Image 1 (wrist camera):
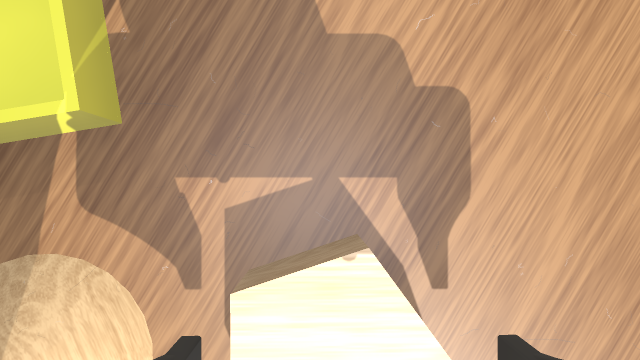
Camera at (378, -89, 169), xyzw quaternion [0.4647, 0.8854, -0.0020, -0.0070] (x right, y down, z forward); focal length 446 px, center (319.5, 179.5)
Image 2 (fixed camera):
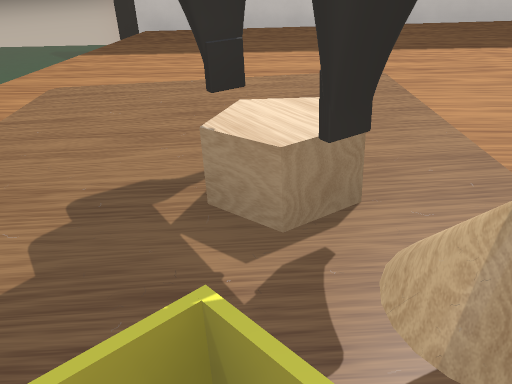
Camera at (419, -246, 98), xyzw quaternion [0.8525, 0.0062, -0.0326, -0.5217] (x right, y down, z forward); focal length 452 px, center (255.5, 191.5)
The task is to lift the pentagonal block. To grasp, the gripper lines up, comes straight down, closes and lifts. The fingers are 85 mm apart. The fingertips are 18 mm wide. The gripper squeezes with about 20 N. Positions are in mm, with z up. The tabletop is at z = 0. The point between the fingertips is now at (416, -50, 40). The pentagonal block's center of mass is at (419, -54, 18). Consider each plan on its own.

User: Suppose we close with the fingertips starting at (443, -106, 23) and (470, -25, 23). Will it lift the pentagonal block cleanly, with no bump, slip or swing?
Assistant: No.

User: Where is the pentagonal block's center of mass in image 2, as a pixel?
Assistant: (282, 155)

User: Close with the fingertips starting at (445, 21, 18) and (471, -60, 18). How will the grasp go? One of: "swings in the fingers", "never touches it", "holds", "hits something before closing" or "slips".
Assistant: never touches it

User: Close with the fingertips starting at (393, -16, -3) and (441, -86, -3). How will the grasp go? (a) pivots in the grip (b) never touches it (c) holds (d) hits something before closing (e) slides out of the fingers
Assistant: d
